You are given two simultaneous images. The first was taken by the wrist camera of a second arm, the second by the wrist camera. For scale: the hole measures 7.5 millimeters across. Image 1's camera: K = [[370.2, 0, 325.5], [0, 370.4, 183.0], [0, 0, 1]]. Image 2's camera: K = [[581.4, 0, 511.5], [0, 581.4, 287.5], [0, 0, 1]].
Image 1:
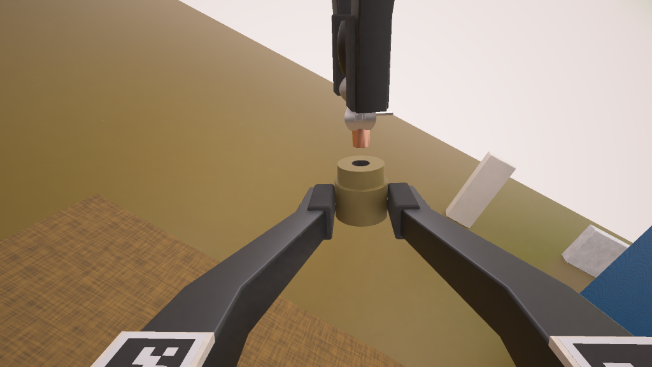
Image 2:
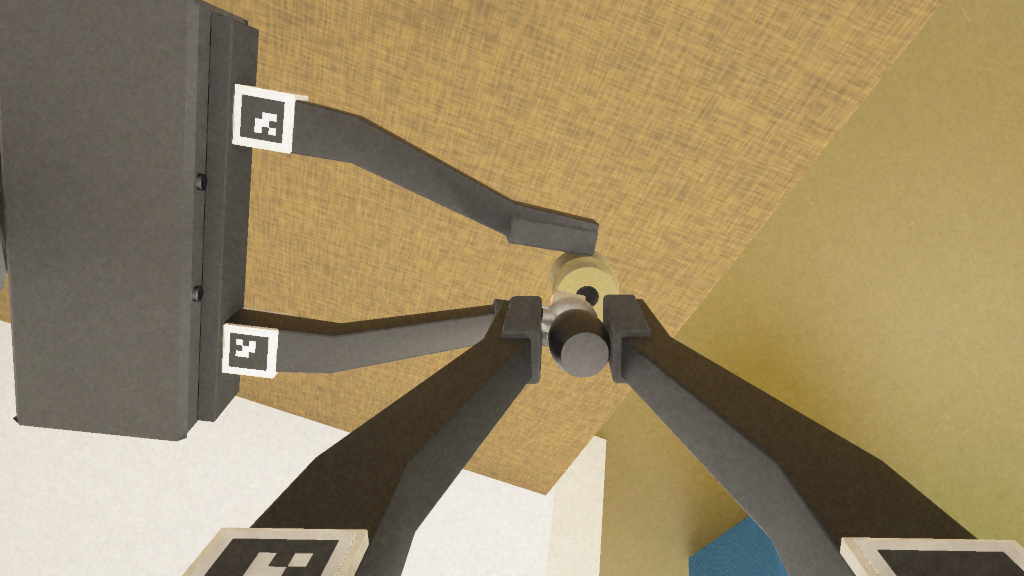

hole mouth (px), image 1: [360, 163]
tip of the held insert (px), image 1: [361, 146]
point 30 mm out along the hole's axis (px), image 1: [360, 89]
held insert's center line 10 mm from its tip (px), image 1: [360, 119]
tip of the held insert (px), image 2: [560, 301]
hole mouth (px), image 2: [587, 297]
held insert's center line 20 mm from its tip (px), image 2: [570, 322]
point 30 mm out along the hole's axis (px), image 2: [597, 328]
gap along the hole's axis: 10 mm
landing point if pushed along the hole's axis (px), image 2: [559, 292]
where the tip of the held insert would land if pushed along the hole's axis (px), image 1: [361, 171]
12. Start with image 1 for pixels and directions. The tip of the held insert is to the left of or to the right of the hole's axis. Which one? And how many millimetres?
0 mm
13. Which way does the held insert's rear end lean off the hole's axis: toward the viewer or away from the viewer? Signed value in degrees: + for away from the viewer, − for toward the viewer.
4
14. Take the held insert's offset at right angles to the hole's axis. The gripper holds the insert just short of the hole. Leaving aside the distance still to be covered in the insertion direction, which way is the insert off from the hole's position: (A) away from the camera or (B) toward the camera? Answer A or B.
B
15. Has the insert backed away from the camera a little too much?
No
